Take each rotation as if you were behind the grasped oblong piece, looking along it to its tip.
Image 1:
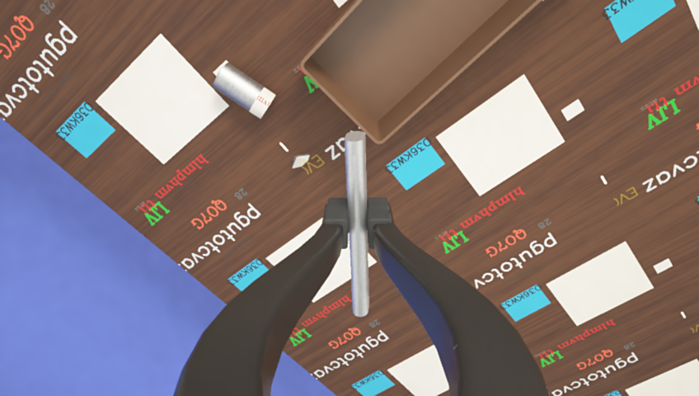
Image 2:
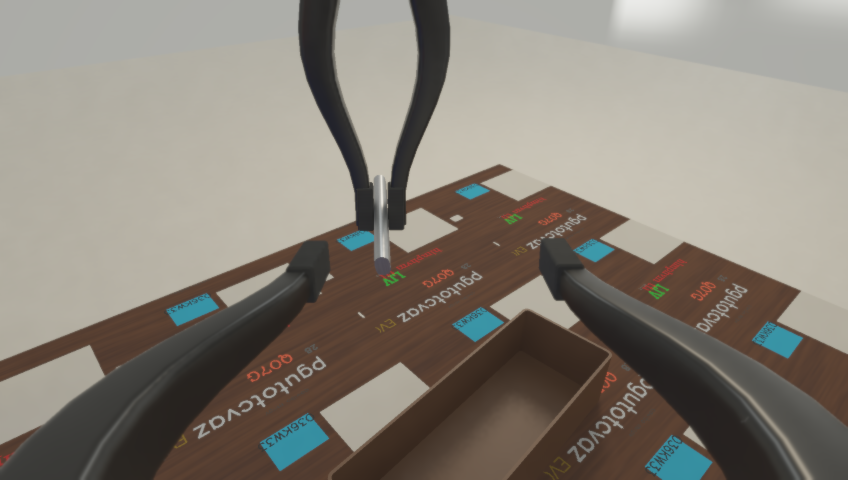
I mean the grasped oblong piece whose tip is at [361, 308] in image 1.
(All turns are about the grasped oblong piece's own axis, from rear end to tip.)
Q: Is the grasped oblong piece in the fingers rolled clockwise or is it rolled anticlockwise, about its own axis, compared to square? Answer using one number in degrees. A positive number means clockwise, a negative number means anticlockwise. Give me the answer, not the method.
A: 9.6
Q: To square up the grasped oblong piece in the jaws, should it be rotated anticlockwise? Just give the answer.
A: Yes
